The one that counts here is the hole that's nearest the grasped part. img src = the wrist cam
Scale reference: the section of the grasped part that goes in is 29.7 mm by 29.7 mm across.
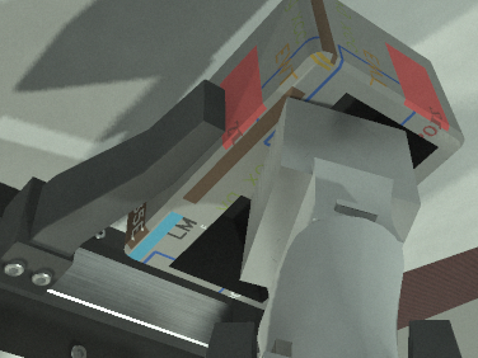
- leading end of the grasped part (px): (327, 161)
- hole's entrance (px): (351, 160)
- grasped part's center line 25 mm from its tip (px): (328, 228)
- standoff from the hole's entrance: 0.0054 m
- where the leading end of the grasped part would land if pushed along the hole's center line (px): (323, 145)
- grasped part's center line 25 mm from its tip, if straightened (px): (344, 246)

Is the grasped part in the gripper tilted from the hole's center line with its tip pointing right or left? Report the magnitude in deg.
6° right

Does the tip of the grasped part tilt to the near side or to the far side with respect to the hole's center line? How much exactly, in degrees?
14° to the far side

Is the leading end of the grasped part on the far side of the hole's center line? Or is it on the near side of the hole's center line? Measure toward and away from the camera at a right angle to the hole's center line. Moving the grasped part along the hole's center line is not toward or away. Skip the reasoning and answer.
near side

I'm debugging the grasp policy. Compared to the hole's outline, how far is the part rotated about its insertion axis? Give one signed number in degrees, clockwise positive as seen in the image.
-22°

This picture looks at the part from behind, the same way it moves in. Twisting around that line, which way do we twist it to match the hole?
Clockwise.

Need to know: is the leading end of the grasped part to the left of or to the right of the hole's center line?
left
